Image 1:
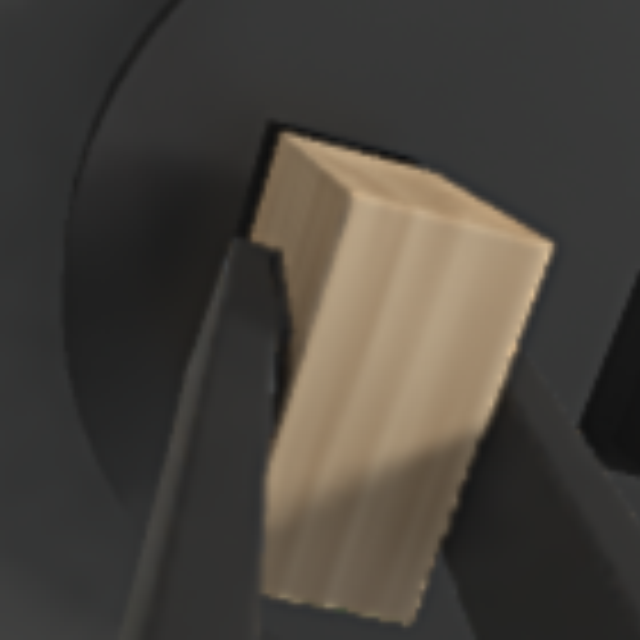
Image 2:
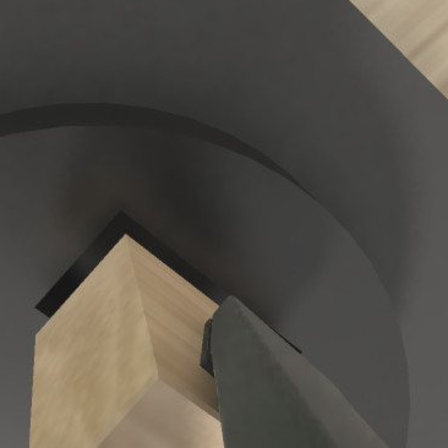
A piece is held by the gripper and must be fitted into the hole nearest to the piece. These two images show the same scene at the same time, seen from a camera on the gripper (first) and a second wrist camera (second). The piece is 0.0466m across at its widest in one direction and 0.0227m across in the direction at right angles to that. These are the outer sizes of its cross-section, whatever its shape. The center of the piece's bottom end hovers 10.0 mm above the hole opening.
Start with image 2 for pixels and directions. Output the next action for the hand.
It's lined up and straight, so push it straight in.
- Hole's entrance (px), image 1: (297, 291)
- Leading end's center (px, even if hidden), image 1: (309, 309)
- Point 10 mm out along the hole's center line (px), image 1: (308, 309)
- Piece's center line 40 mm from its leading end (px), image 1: (372, 406)
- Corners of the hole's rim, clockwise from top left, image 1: (267, 119), (418, 160), (323, 447), (182, 414)
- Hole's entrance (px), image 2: (174, 330)
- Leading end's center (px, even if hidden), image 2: (182, 357)
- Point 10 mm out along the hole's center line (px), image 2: (182, 357)
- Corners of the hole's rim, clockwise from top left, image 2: (120, 209), (302, 351), (223, 440), (34, 307)
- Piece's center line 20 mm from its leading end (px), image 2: (202, 422)
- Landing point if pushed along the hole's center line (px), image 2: (174, 331)
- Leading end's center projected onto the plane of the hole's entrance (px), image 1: (297, 291)
